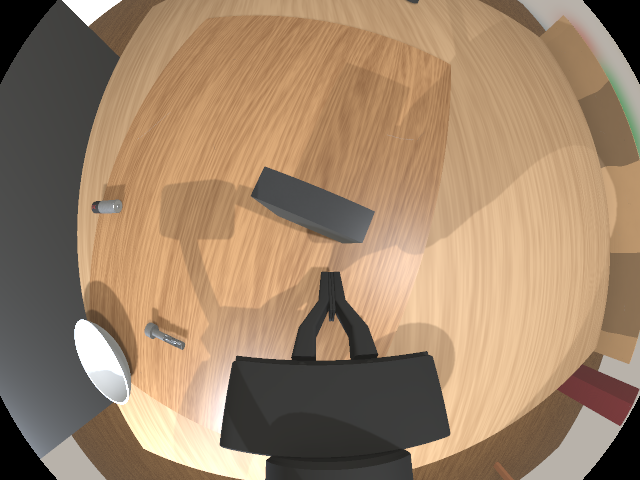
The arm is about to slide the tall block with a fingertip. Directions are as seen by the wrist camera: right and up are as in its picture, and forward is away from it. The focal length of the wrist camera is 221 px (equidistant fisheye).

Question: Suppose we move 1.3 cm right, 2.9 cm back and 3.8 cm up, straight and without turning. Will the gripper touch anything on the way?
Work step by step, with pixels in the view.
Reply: Path of the gripper's tip: [330, 278] to [354, 222]
Height above the table: 1.1 cm to 4.1 cm
After 2.6 cm, a finger hits the tall block at [348, 243].
Answer: Yes

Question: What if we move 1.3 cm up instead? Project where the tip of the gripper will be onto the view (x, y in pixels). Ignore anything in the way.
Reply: [330, 260]

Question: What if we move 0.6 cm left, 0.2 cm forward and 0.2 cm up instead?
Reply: [321, 275]

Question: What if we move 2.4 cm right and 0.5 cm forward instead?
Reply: [361, 276]

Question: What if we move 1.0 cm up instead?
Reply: [330, 264]
